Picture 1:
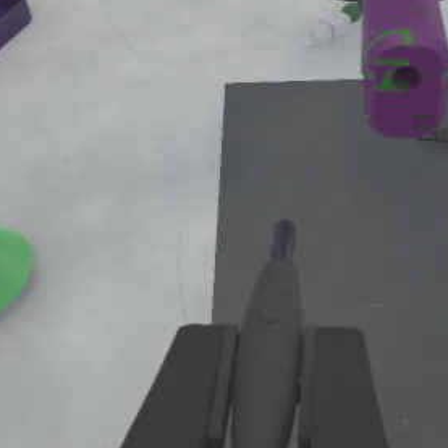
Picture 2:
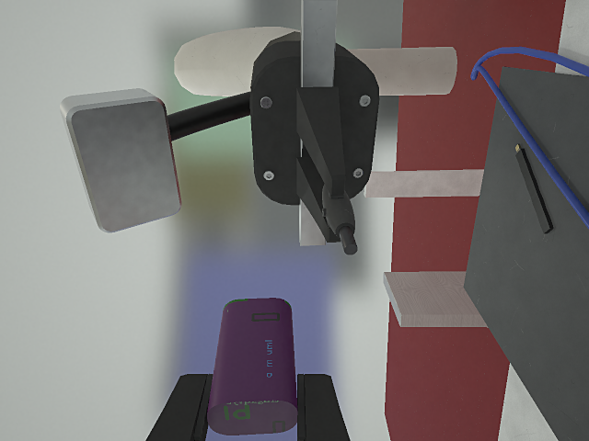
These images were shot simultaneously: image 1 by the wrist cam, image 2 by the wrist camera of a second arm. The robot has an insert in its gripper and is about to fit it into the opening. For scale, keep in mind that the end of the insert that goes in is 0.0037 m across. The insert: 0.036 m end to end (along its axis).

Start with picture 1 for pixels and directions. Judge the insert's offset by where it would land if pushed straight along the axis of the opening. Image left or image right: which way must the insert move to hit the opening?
Image right

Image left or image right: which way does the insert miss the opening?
Image left

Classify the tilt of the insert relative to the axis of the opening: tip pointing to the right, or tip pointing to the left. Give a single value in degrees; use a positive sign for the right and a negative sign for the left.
0

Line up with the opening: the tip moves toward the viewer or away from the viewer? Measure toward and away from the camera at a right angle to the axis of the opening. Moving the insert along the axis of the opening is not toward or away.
Toward
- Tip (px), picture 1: x=284, y=227
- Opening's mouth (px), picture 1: x=406, y=78
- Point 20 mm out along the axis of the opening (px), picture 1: x=417, y=178
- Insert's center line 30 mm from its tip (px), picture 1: x=262, y=416
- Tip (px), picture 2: x=350, y=249
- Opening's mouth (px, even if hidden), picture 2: x=248, y=310
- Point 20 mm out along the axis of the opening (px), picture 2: x=251, y=264
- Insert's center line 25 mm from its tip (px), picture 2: x=336, y=202
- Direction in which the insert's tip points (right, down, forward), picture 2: [0.06, 0.51, -0.86]
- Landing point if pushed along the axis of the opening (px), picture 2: x=352, y=255
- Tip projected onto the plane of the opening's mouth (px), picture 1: x=286, y=215

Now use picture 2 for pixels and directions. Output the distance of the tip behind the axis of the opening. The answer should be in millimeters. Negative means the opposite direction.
-15.9
